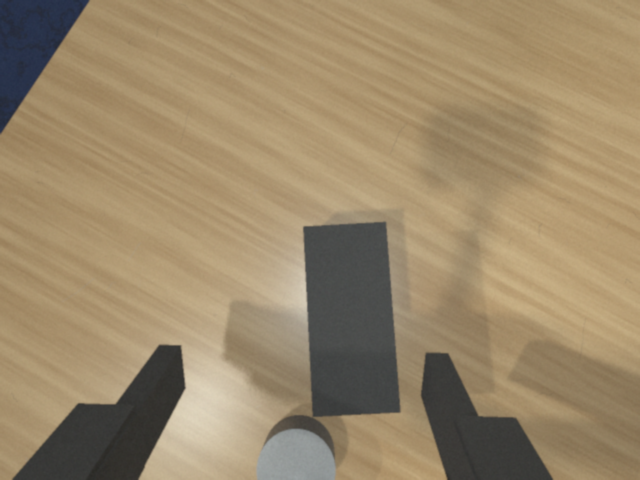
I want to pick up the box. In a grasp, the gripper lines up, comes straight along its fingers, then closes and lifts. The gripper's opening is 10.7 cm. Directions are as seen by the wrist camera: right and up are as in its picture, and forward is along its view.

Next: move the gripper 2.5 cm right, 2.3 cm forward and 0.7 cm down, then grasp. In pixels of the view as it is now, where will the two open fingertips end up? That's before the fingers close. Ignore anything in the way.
(248, 364) and (459, 370)

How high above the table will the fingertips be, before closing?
2.6 cm

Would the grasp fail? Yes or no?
No

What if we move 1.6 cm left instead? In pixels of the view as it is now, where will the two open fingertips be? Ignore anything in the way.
(148, 365) and (386, 372)
